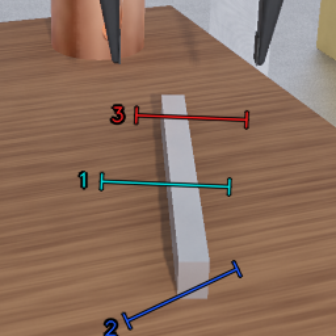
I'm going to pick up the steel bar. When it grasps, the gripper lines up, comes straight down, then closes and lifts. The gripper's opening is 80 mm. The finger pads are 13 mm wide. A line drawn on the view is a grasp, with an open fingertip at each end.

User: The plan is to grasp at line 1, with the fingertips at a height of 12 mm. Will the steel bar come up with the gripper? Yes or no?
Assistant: Yes
